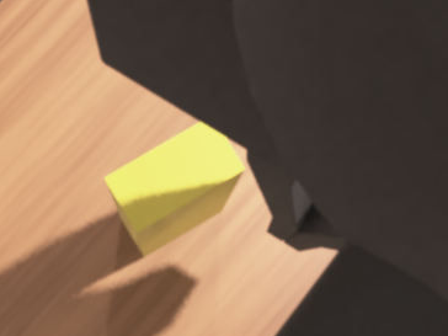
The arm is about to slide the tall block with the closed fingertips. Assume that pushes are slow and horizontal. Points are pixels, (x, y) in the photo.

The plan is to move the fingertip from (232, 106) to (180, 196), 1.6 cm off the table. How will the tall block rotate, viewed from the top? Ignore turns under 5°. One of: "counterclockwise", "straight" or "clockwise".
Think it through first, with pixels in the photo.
In the photo, it goes mostly down.
The center of mass is at (172, 197). Projected to the push's height, it's at (171, 209).
The push's line passes through the center of mass.
Pushing down, through the center of mass, slides it with almost no turn.
Answer: straight
